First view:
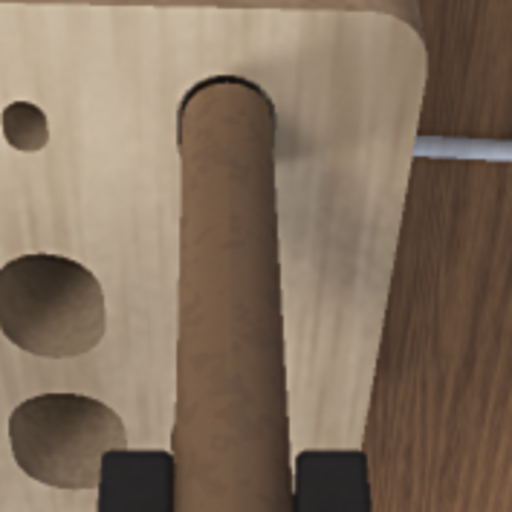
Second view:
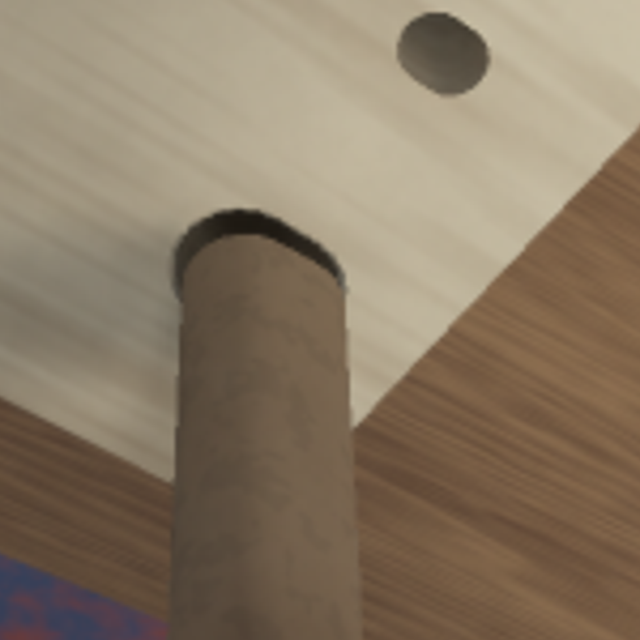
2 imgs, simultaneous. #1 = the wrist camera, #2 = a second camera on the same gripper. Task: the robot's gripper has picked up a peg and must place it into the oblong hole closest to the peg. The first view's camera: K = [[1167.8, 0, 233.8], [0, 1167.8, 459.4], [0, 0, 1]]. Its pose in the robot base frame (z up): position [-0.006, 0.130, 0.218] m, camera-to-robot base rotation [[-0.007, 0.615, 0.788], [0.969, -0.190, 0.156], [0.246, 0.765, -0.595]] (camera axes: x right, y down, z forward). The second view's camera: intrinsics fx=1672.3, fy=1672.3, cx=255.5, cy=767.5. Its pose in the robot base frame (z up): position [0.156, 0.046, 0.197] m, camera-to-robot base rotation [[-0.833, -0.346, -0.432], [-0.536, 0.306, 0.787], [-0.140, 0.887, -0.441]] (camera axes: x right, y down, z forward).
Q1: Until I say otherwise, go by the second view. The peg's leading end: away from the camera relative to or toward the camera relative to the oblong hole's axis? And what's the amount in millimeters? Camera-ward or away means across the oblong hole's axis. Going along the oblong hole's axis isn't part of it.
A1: Away, 1 mm

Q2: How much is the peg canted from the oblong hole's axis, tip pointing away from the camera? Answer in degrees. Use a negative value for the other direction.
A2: -1.0

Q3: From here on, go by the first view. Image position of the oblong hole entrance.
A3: (225, 131)

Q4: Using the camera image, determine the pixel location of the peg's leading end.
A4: (227, 135)

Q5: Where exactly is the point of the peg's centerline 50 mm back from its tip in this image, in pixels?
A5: (231, 390)

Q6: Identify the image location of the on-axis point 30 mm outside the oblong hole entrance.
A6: (224, 271)

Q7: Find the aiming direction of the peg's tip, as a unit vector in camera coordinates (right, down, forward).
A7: [-0.01, -0.78, 0.63]

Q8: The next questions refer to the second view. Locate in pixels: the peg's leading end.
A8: (263, 299)

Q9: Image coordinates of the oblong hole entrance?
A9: (257, 281)

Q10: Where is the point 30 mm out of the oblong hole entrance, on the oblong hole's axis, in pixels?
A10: (258, 482)

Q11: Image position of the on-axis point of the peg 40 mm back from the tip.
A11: (265, 587)

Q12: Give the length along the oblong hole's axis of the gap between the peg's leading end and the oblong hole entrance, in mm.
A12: 2 mm

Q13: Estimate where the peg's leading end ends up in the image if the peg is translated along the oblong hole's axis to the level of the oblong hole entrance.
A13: (263, 286)

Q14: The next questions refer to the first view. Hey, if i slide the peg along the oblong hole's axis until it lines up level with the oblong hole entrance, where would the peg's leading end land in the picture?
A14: (227, 126)
